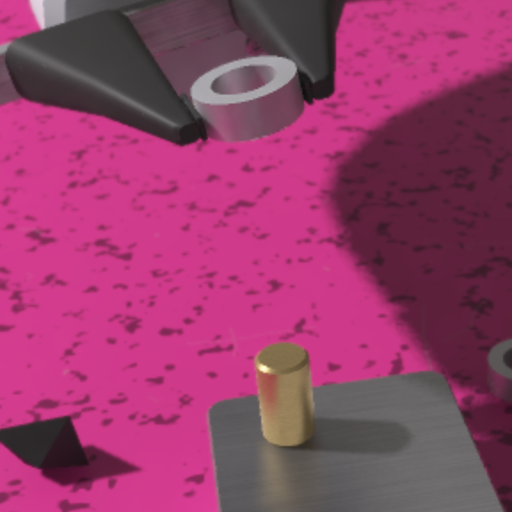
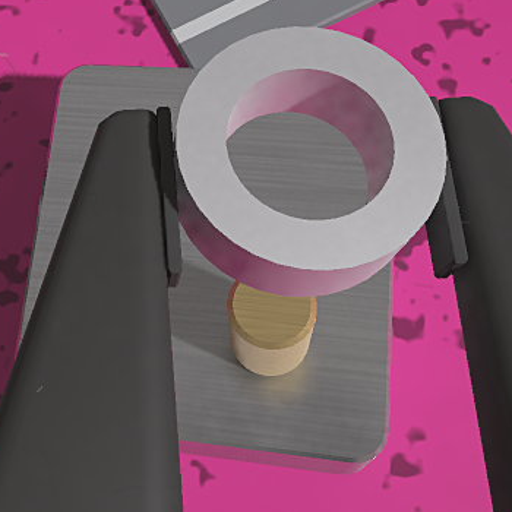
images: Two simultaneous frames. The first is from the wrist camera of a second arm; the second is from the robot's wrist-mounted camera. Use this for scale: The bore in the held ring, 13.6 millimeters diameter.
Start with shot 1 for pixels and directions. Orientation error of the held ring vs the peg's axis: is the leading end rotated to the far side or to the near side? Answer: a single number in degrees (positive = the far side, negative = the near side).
+2
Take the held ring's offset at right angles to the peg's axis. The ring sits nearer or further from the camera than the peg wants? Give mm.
Further, 3 mm.
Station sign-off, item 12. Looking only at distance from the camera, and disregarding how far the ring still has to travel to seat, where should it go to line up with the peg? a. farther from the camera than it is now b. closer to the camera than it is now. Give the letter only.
b
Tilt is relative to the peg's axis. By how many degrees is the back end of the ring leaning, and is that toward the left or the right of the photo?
8°, toward the left.
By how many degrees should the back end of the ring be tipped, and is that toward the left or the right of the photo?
8°, toward the right.
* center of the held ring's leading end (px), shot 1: [253, 117]
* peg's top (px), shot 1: [281, 355]
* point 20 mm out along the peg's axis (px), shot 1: [274, 280]
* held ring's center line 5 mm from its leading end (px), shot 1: [247, 94]
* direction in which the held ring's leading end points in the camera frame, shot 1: [0.19, 0.78, 0.60]
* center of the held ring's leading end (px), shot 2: [290, 179]
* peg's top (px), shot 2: [271, 304]
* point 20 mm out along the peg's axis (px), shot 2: [274, 265]
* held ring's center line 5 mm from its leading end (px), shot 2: [301, 158]
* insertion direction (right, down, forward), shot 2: [0.19, 0.37, 0.91]
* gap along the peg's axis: 57 mm
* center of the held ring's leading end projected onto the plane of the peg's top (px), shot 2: [275, 324]
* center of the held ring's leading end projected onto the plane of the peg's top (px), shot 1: [276, 349]
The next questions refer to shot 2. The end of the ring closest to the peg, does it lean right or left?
It leans left.
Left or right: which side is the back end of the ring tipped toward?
Right
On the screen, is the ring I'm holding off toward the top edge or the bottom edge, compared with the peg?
bottom
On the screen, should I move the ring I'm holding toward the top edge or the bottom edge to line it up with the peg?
top
